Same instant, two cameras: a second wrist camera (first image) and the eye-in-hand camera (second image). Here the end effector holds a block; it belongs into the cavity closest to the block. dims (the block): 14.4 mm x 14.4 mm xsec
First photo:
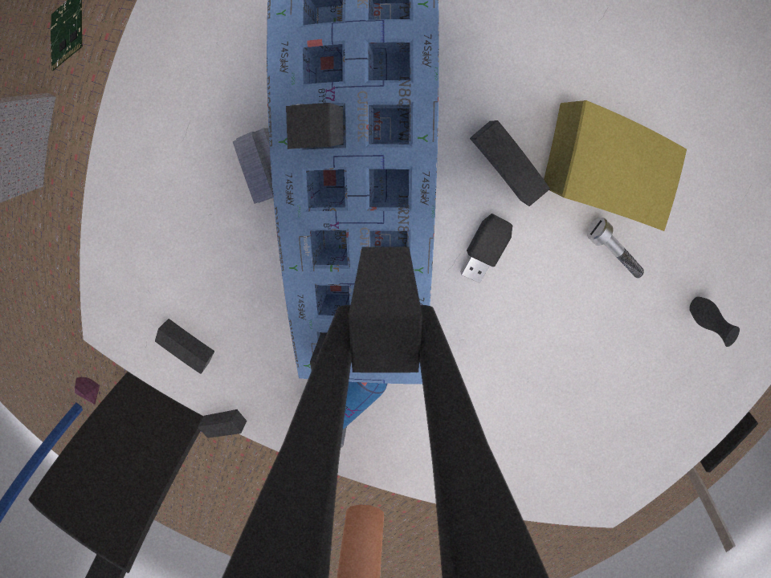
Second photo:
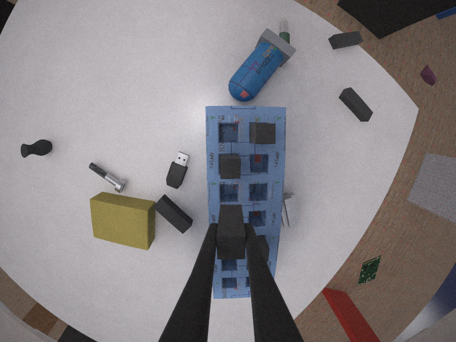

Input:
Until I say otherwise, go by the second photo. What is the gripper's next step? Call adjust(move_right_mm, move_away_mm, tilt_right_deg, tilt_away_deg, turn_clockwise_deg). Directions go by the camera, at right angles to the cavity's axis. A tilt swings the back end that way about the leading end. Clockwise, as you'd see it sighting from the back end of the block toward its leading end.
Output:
adjust(1.0, -4.8, 3, 0, 0)
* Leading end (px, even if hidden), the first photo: (385, 267)
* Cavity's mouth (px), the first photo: (388, 249)
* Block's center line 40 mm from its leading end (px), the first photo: (385, 339)
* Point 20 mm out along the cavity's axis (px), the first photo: (386, 268)
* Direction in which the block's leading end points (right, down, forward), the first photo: [0.00, -0.43, 0.90]
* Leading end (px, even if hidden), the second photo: (230, 213)
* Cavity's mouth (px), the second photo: (229, 193)
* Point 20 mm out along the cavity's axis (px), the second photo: (230, 202)
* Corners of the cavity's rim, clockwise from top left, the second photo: (220, 185), (238, 184), (238, 202), (220, 202)
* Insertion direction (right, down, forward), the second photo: [-0.04, -0.20, 0.98]
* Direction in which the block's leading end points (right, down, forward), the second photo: [0.01, -0.21, 0.98]
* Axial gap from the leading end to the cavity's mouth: 30.7 mm
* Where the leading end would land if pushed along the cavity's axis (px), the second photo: (228, 199)
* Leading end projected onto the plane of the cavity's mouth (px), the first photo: (389, 238)
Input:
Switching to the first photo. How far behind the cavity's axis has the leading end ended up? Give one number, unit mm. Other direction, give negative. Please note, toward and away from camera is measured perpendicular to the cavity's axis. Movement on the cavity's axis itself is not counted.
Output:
-4.9
